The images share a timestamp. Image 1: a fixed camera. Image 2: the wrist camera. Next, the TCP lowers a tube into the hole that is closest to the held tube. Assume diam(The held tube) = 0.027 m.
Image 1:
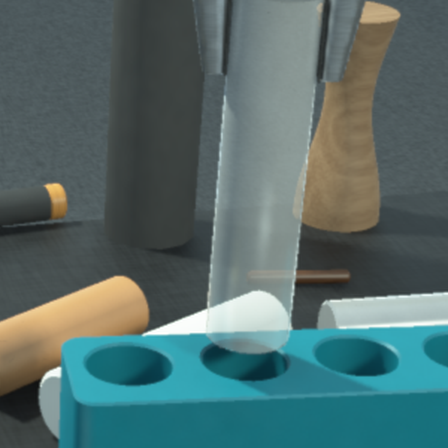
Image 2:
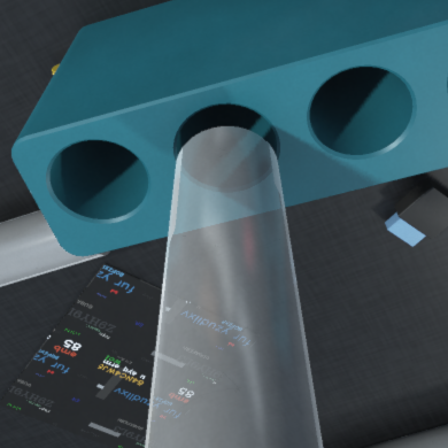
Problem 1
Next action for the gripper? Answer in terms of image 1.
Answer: It's lined up and straight, so push it straight in.
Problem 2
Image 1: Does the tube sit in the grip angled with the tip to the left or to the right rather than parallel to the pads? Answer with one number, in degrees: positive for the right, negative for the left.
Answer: -0.5
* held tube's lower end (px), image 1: (246, 336)
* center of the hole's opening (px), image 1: (245, 359)
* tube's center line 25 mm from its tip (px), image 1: (253, 266)
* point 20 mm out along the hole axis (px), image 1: (249, 304)
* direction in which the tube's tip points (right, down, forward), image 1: [-0.07, 0.88, 0.46]
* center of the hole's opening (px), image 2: (226, 149)
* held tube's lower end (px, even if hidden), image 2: (226, 167)
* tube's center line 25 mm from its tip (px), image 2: (228, 236)
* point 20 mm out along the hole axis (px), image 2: (227, 197)
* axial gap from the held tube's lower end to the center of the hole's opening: 8.3 mm
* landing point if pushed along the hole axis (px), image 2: (226, 149)
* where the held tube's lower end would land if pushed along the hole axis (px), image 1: (244, 358)
